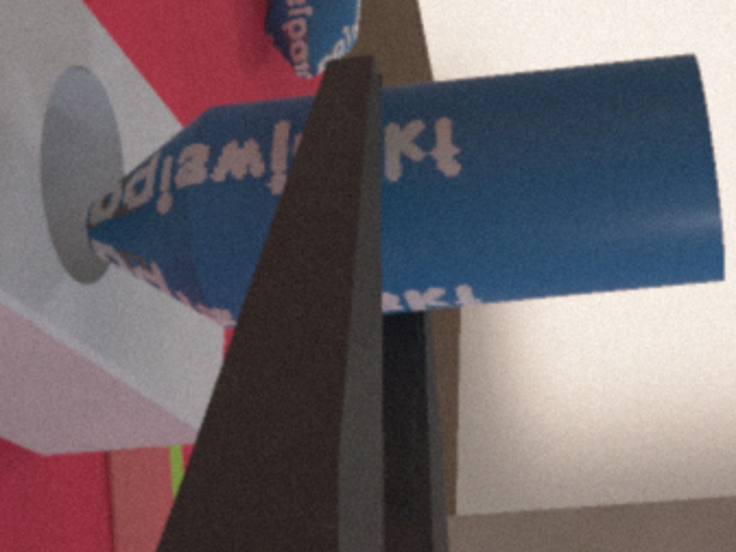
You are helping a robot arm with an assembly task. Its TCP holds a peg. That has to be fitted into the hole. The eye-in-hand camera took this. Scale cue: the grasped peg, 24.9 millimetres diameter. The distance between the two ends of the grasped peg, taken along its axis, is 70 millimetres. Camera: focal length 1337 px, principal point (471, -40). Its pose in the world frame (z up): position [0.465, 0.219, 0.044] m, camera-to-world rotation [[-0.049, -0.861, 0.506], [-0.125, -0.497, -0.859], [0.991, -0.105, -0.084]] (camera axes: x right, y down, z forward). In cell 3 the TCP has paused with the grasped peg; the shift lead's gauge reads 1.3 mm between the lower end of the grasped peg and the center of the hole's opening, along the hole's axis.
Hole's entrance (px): (85, 173)
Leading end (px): (96, 227)
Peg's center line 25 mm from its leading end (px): (310, 206)
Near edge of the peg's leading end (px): (86, 229)
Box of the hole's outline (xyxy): [40, 65, 124, 284]
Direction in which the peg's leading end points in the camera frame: [-0.99, 0.12, 0.09]
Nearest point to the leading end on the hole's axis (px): (96, 172)
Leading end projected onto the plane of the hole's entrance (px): (85, 229)
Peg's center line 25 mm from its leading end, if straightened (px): (311, 208)

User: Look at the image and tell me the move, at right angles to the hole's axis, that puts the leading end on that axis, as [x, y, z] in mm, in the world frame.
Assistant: [6.1, 1.6, 0.0]

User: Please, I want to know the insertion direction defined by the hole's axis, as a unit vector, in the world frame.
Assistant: [0.00, 0.00, -1.00]

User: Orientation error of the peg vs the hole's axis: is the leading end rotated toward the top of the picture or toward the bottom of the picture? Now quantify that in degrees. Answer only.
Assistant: 1° down

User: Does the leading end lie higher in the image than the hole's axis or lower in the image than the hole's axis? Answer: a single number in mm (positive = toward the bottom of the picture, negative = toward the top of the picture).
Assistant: 6.3

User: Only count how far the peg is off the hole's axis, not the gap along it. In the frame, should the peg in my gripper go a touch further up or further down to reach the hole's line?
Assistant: up
